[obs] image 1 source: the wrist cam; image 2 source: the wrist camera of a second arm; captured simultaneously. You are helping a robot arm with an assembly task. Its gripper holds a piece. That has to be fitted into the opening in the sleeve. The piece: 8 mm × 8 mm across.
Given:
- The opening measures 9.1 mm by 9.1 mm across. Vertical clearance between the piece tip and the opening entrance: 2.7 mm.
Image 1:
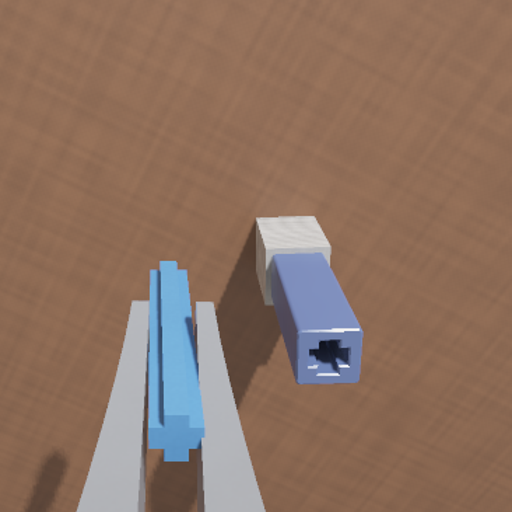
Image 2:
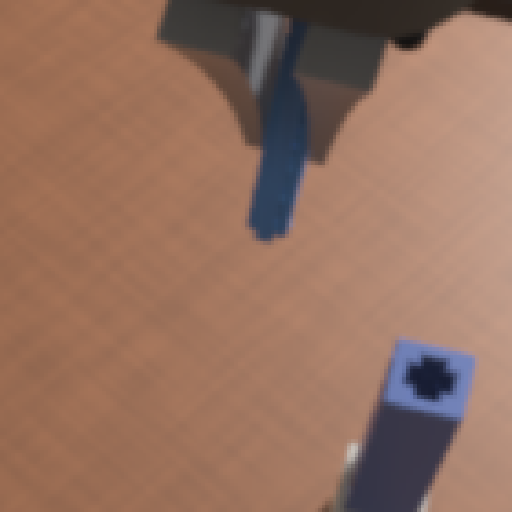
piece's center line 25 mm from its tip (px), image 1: (171, 335)
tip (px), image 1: (168, 277)
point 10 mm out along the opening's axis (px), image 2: (443, 346)
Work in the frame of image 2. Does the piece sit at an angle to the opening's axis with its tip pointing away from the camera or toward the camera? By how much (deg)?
2° toward
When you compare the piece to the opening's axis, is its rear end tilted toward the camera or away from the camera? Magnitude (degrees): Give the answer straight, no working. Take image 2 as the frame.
2° away
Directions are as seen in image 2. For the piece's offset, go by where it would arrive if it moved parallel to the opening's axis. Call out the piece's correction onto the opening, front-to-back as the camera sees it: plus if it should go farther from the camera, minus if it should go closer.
-23 mm
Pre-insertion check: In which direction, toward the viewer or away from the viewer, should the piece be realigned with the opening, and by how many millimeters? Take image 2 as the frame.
Toward the viewer, 23 mm
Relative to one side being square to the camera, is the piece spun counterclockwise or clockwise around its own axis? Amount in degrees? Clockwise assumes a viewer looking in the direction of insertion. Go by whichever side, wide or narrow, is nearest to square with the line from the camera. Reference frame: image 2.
6° clockwise
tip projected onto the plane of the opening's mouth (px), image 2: (266, 235)
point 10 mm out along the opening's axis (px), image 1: (339, 383)
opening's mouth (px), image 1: (329, 358)
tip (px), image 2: (268, 226)
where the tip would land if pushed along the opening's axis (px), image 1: (168, 272)
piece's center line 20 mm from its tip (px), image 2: (285, 150)
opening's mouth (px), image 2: (430, 378)
